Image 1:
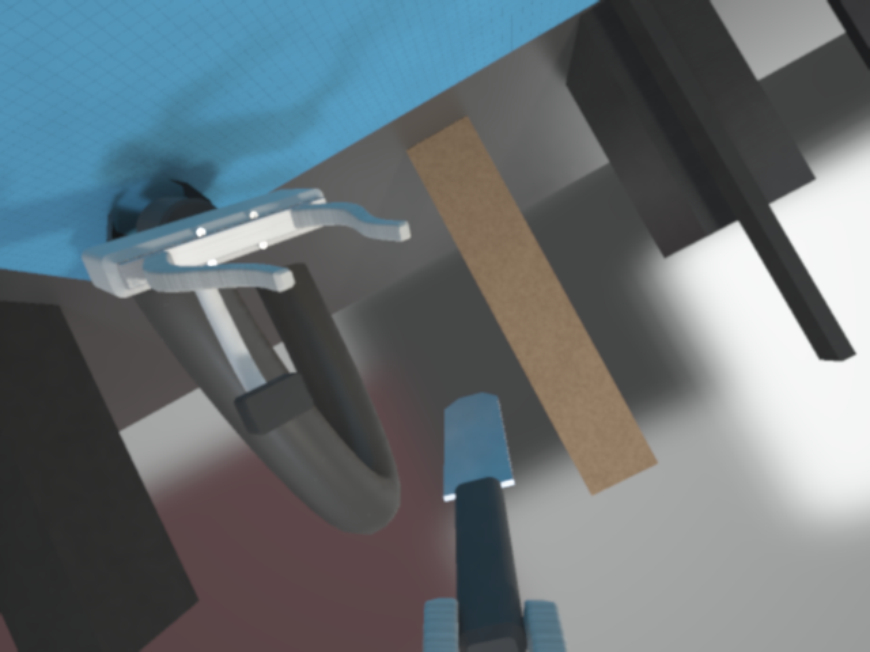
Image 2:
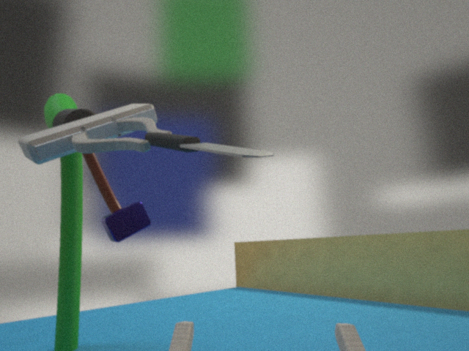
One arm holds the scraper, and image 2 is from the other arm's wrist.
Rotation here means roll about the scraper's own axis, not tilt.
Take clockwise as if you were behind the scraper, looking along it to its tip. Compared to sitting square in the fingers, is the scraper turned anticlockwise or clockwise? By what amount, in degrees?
17 degrees anticlockwise
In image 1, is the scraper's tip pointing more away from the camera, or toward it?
Away
